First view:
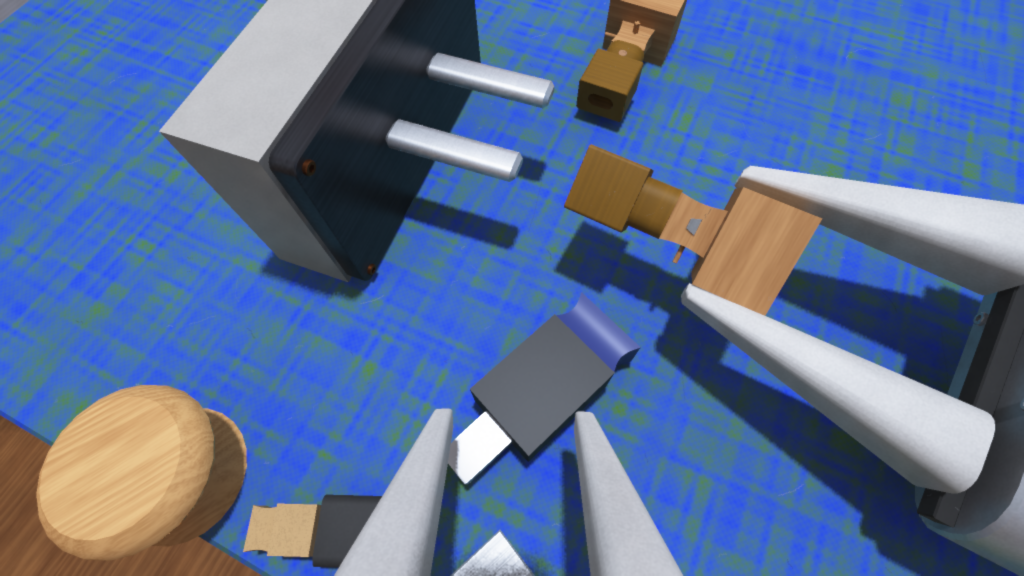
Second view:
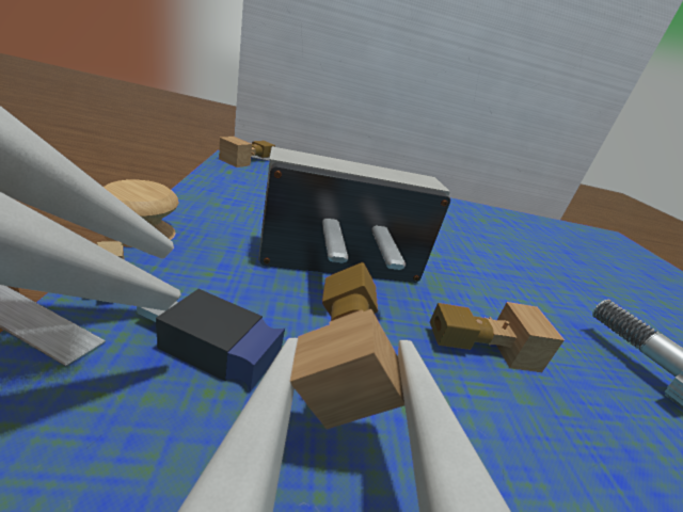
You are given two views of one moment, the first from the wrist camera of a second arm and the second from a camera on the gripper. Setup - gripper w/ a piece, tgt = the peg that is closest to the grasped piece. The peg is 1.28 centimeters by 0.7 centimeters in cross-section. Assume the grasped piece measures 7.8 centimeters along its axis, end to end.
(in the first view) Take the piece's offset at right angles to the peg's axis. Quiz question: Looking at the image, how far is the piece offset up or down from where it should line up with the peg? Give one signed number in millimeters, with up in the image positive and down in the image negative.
+3.2 mm
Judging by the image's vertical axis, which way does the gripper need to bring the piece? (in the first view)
Down
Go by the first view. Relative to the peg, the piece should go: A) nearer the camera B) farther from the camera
A
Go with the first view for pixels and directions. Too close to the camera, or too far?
Too far.
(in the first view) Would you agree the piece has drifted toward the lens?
No
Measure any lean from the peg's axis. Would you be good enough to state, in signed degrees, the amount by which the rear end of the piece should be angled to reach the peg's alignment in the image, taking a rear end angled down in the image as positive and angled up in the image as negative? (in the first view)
-7°
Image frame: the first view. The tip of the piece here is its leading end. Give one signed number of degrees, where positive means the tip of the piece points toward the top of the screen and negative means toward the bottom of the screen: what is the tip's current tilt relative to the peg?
7
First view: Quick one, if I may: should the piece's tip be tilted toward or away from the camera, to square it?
Toward
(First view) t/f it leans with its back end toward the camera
true
